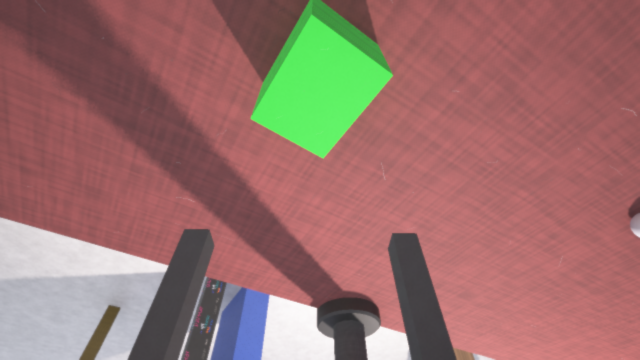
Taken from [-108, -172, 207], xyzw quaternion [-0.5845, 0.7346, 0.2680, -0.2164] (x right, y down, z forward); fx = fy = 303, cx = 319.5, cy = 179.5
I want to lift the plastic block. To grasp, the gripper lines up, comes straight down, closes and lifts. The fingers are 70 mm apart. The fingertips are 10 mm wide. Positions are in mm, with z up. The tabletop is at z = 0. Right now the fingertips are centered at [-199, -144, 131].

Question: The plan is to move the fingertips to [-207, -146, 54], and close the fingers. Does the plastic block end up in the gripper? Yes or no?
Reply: No

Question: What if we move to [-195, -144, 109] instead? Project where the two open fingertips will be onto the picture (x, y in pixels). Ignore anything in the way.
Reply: [220, 191] and [380, 194]

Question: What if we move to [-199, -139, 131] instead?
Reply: [200, 238] and [376, 241]

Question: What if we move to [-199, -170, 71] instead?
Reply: [286, 141] and [417, 144]

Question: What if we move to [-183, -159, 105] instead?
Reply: [245, 158] and [411, 162]
